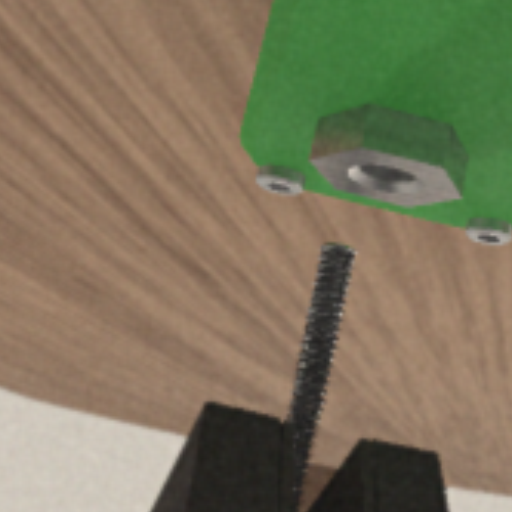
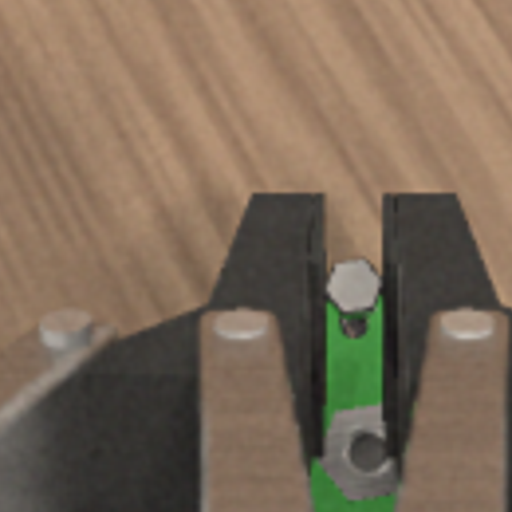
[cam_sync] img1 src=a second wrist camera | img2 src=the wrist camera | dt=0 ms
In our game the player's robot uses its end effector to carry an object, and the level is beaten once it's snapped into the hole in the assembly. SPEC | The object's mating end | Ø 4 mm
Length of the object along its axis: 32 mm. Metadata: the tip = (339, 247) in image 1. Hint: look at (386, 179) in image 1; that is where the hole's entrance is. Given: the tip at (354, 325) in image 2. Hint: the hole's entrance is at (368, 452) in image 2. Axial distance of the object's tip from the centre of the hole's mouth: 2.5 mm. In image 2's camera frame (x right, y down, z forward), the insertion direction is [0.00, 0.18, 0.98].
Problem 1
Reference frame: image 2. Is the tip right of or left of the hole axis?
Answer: left

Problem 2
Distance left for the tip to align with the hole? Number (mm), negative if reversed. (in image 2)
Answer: -2.0

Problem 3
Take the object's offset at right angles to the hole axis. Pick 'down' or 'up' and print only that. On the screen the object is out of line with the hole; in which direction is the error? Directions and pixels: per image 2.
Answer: up

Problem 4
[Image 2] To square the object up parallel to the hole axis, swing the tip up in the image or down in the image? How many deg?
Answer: 0°

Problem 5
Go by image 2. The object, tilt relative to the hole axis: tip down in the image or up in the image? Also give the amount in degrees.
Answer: 0°

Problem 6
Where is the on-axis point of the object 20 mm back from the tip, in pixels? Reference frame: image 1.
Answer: (300, 431)

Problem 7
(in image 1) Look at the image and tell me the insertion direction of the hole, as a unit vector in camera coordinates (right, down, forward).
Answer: [0.20, -0.91, 0.36]

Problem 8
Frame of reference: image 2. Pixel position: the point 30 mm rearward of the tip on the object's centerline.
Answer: (353, 288)

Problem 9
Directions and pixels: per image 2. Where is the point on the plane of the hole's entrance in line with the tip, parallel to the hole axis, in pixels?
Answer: (354, 328)

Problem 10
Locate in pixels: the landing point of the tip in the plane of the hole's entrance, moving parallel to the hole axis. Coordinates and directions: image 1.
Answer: (343, 225)
